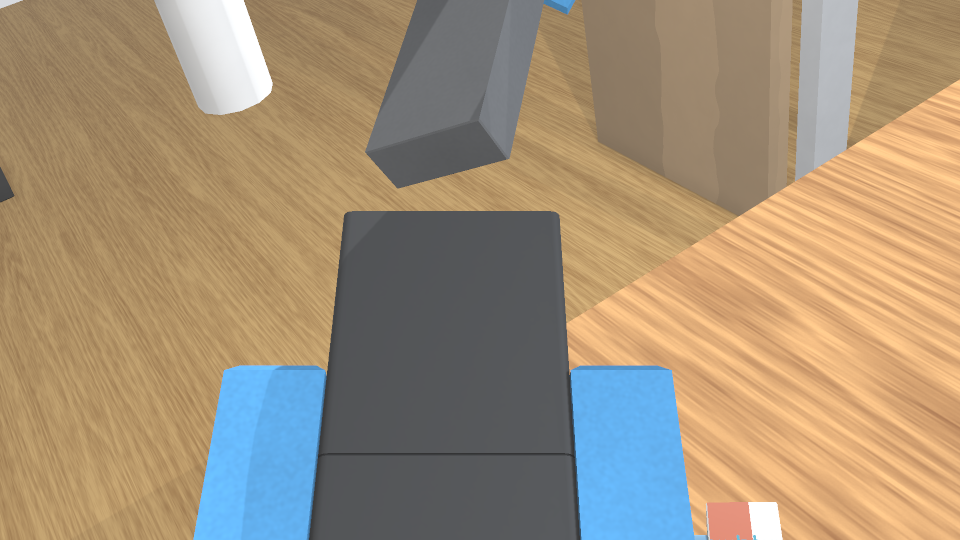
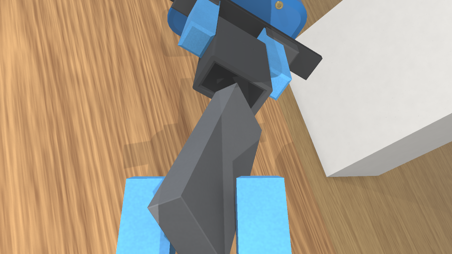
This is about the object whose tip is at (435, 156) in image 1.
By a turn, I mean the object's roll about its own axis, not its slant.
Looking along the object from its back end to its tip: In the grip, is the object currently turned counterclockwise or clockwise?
Counterclockwise
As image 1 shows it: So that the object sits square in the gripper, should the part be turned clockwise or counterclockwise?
Counterclockwise
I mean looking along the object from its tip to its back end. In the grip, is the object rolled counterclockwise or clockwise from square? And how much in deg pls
Clockwise, 28°
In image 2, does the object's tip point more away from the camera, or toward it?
Away
